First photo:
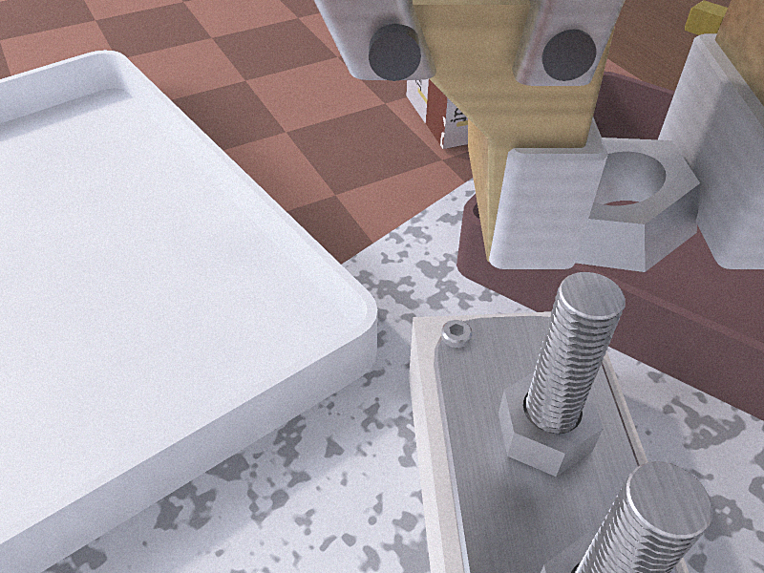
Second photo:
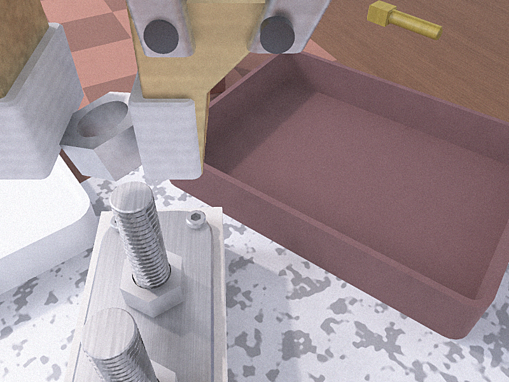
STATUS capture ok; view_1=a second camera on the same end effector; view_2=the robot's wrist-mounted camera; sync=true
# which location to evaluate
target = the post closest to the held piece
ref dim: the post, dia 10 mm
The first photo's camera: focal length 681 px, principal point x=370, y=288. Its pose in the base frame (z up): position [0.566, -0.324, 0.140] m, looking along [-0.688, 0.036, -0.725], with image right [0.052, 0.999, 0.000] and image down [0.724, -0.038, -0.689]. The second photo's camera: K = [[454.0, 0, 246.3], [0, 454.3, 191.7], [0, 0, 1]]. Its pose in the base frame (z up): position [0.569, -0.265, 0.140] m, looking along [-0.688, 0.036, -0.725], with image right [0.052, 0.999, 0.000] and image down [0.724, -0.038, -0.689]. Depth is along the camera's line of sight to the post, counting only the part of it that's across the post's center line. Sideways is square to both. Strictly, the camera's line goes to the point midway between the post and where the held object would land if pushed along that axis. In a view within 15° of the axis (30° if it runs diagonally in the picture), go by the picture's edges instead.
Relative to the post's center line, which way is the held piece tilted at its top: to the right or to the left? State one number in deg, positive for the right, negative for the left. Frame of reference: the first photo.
-14.8
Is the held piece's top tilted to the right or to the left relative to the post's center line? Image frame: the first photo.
Left
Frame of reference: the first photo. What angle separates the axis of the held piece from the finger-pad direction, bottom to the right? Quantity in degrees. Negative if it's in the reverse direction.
16.3
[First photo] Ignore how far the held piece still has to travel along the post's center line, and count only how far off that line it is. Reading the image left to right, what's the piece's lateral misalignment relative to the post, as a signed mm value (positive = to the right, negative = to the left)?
+1 mm
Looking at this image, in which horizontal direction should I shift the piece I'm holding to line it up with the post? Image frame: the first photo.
To the left.
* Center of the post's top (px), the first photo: x=592, y=293
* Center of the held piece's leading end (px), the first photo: x=622, y=226
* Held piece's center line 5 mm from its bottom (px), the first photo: x=621, y=198
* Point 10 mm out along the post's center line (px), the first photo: x=609, y=244
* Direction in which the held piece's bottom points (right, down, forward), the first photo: [0.28, 0.67, 0.69]
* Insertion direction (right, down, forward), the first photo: [0.00, 0.69, 0.72]
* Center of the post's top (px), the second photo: x=130, y=195
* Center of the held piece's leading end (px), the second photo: x=123, y=151
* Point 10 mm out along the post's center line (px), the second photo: x=122, y=162
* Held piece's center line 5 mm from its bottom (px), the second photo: x=111, y=132
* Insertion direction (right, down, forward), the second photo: [0.00, 0.69, 0.72]
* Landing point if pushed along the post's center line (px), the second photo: x=134, y=195
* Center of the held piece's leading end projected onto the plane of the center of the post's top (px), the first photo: x=598, y=293
